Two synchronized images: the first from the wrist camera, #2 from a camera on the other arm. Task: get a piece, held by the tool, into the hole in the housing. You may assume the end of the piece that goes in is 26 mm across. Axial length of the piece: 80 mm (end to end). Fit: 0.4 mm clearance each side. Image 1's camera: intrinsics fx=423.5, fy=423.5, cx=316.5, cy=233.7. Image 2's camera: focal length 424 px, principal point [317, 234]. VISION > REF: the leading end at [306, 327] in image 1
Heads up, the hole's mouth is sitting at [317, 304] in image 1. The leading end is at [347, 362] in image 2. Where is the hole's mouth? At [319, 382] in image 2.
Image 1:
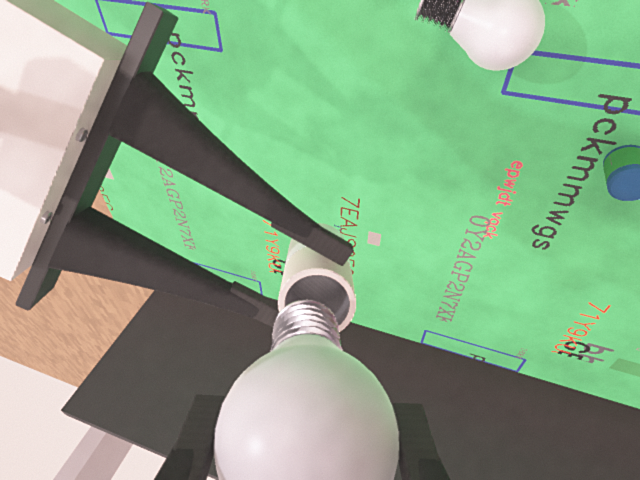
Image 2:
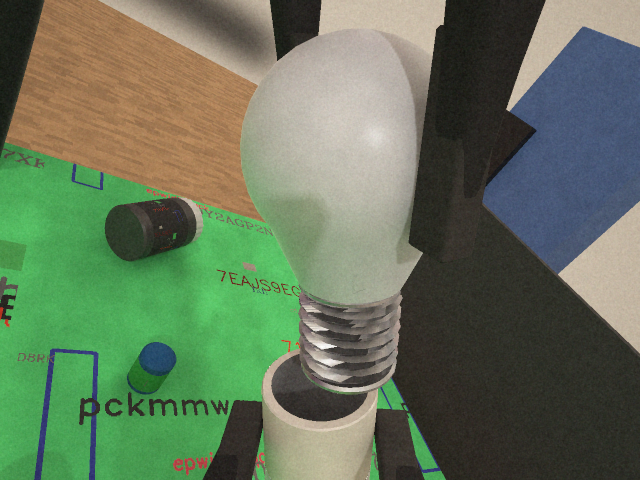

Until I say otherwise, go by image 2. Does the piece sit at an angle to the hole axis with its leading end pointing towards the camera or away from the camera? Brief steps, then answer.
Leading end at [347, 362]
50 mm back along its center line: [353, 179]
If it were straight, that would be at [358, 182]
The difference has a component of 2.0 px away from the camera
At about 1.28 px/mm, that's 2.0 / 1.28 = 1.6 mm
Its rear end leans asin(1.6 / 50) = 2° that way, so its leading end points towards the camera
So: Towards
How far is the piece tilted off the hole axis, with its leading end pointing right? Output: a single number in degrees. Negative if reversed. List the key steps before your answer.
Leading end at [347, 362]
50 mm back along its center line: [353, 179]
If it were straight, that would be at [358, 182]
The difference has a component of 5.7 px left
At about 4.53 px/mm, that's 5.7 / 4.53 = 1.3 mm
Its rear end leans asin(1.3 / 50) = 1° that way, so its leading end points right
So: 1
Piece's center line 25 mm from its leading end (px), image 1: [306, 366]
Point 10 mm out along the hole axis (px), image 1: [316, 317]
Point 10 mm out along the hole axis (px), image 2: [320, 353]
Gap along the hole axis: 7.6 mm
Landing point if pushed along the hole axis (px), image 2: [346, 385]
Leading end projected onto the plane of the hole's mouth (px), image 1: [306, 317]
